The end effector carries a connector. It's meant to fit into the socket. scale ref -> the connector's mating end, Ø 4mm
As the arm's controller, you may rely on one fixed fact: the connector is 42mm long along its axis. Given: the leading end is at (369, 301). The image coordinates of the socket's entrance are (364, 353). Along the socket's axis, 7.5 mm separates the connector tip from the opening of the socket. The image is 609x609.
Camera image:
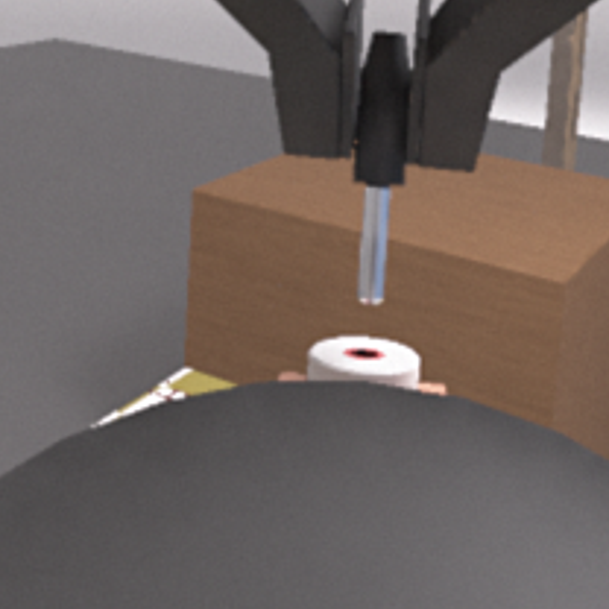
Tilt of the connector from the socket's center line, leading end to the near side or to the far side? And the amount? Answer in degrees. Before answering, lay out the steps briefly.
If it were straight, the connector would be seen about 76° from end-on
It's seen about 81° from end-on
Its rear end leans 81 - 76 = 5° to the far side, so its leading end points to the near side
Answer: 5° to the near side
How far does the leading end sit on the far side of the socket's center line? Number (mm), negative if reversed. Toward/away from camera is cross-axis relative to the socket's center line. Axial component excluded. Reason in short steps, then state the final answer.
Leading end at (369, 301), socket at (364, 353)
Gap along the axis ≈ 7.5 mm
Pushed straight in, it lands at (366, 350)
Its miss has a component of 3.5 px to the far side
Scale that way ≈ 1.97 px/mm
Offset = 3.5 / 1.97 = 1.8 mm
Answer: 1.8
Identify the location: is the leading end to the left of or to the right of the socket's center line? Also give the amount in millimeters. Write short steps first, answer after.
Leading end at (369, 301), socket at (364, 353)
Gap along the axis ≈ 7.5 mm
Pushed straight in, it lands at (366, 350)
Its miss has a component of 1.2 px right
Scale that way ≈ 6.51 px/mm
Offset = 1.2 / 6.51 = 0.2 mm
Answer: 0.2 mm right
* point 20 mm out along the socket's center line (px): (375, 222)
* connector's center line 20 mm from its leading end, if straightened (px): (380, 171)
